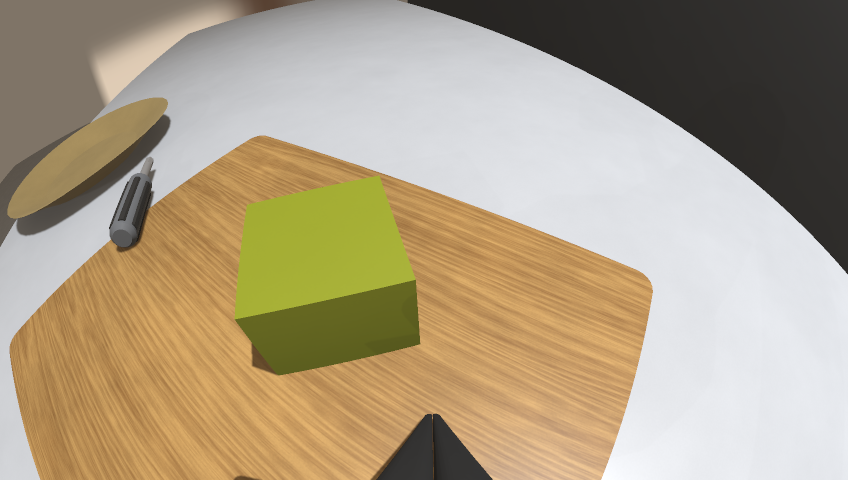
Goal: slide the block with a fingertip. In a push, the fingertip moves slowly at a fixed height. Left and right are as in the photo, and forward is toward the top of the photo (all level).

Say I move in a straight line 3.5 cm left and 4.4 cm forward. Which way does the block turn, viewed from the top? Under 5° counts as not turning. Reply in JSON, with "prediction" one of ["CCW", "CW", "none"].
{"prediction": "none"}

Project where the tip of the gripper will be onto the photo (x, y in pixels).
(343, 309)

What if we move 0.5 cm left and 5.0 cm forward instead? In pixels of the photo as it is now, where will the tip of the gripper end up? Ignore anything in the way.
(419, 299)

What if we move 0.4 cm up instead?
(432, 415)
